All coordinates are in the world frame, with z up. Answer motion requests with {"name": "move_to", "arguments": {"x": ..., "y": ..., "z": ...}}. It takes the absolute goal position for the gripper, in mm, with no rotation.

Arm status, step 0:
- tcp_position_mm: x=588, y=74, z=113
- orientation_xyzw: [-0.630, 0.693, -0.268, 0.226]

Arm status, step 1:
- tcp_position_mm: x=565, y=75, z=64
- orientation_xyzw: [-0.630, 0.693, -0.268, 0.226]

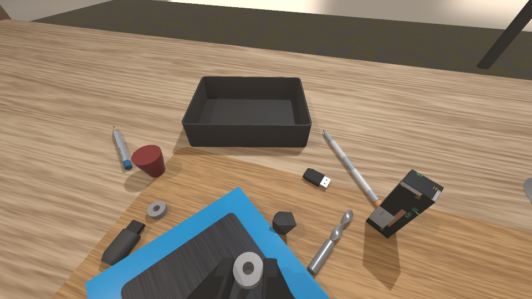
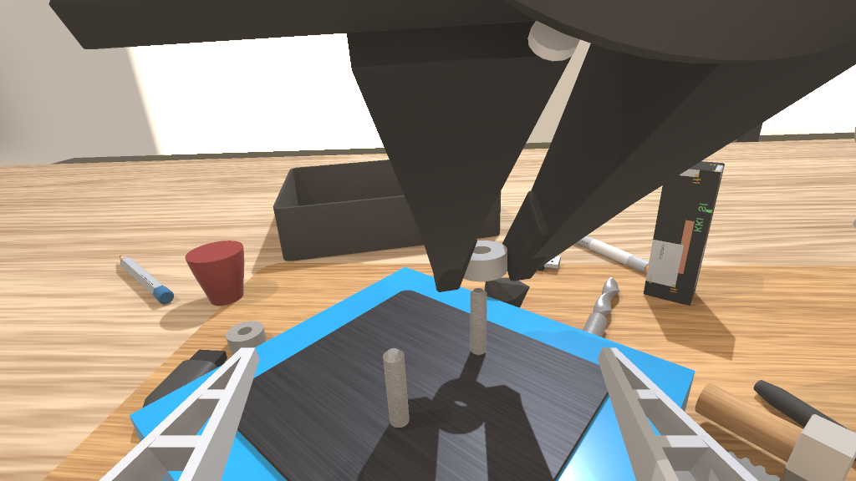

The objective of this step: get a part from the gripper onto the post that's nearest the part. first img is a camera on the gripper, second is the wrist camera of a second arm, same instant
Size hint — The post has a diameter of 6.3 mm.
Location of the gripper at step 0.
x=588, y=74, z=113
